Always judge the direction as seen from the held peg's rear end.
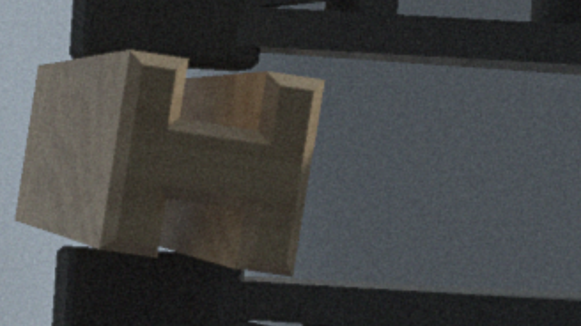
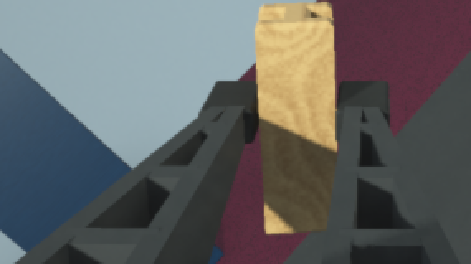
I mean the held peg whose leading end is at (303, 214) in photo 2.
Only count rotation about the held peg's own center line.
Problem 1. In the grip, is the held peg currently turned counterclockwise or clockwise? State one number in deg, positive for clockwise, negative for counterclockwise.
-5
